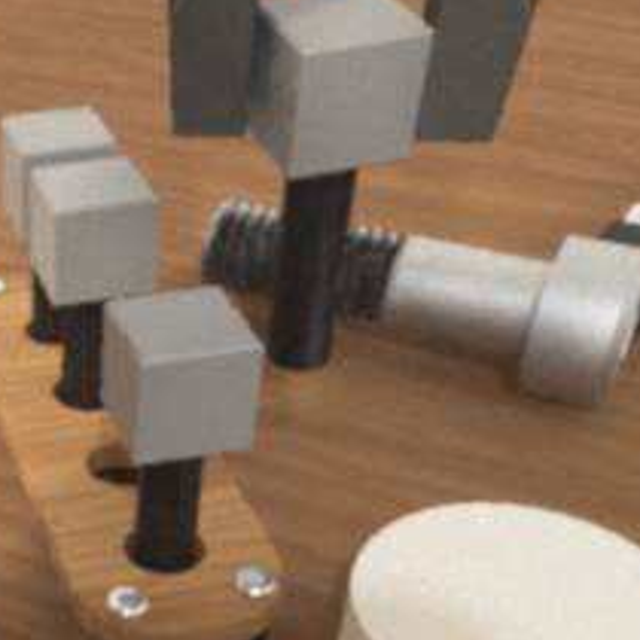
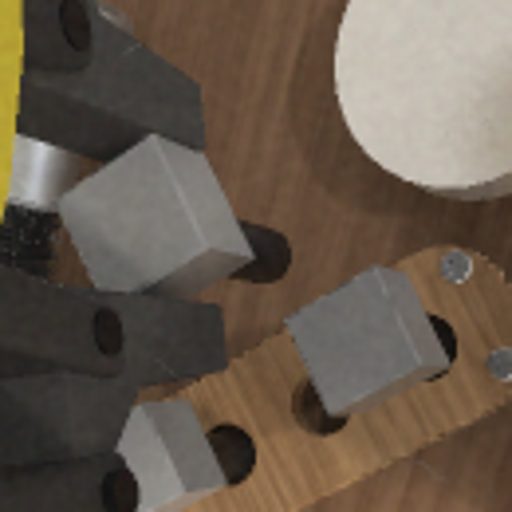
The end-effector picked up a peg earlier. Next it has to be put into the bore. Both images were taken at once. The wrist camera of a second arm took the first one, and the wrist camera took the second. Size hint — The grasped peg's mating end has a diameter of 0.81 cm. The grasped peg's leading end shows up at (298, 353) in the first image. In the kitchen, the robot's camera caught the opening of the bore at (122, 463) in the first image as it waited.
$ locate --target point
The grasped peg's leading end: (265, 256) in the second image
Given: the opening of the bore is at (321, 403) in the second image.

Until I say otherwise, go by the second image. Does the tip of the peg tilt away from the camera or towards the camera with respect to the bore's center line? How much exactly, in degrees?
3° away
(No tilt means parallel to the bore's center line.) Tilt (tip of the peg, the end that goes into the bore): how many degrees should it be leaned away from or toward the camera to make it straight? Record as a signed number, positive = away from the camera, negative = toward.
-3°
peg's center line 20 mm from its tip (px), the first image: (316, 214)
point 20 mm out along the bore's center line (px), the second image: (273, 406)
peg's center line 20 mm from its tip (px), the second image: (211, 243)
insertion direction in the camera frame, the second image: [0.43, -0.11, 0.90]
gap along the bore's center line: 20.7 mm
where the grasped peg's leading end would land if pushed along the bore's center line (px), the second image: (316, 268)
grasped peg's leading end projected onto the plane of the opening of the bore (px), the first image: (279, 480)
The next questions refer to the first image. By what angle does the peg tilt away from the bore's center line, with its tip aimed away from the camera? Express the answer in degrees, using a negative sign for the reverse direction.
3
